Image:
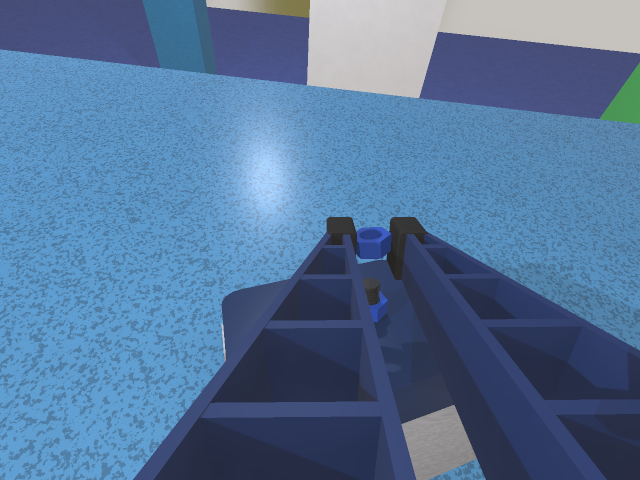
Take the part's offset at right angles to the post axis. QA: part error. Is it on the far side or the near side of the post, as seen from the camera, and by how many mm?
Near side, 1.5 mm
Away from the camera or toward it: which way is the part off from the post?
toward
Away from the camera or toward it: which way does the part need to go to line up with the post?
away
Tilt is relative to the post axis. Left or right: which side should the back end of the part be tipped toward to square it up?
Right
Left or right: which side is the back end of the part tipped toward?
Left
